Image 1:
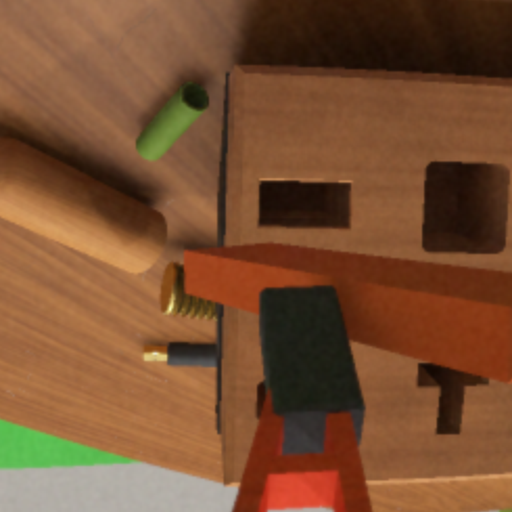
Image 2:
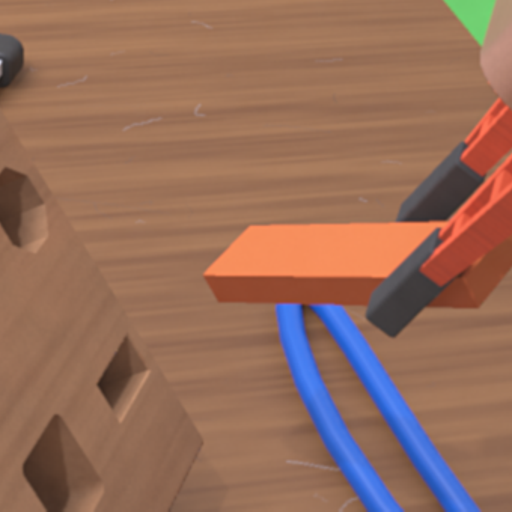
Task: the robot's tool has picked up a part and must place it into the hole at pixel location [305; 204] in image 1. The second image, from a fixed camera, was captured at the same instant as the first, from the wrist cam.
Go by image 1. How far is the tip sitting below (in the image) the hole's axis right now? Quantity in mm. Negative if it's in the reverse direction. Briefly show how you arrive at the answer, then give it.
Tip at (227, 266), hole at (305, 204)
Gap along the axis ≈ 27.1 mm
Pushed straight in, it lands at (223, 244)
Its miss has a component of 40.0 px toward the bottom of the picture
Scale that way ≈ 4.8 px/mm
Offset = 40.0 / 4.8 = 8.3 mm
Answer: +8.3

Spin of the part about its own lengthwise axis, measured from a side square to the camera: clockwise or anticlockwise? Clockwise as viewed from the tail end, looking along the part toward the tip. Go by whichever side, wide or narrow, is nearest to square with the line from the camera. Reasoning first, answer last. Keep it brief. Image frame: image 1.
Across its tip, its midline runs from (226, 246) to (228, 287)
Square to the camera, that would run from (231, 246) to (223, 287)
So it's rolled about 15° anticlockwise
Answer: anticlockwise

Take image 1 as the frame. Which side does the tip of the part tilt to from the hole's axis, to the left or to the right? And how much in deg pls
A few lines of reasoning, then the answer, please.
Tip at (227, 266)
50 mm back along its center line: (420, 304)
If it were straight, that would be at (243, 344)
The difference has a component of 183.3 px to the right
At about 8.54 px/mm, that's 183.3 / 8.54 = 21.5 mm
Its tail end leans asin(21.5 / 50) = 25° that way, so its tip points to the left
Answer: 25 degrees left

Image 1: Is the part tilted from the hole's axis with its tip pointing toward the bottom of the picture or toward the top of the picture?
down

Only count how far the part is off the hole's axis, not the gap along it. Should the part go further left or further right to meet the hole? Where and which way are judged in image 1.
right

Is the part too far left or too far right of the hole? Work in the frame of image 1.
left

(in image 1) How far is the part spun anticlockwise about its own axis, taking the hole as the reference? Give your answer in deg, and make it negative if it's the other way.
+3

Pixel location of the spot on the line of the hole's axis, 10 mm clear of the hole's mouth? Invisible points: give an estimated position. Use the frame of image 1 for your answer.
(311, 208)

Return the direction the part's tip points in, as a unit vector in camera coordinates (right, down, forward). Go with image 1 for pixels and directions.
[-0.46, -0.03, 0.89]

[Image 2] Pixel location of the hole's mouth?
(124, 376)

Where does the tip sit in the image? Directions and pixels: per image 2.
(233, 263)

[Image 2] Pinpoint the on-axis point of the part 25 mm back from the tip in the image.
(315, 263)

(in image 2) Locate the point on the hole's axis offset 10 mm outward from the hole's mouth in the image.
(162, 363)

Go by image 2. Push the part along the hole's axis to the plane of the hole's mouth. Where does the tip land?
(129, 301)

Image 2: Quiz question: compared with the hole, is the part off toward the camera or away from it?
Away from it

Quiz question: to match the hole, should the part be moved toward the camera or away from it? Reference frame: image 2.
Toward it
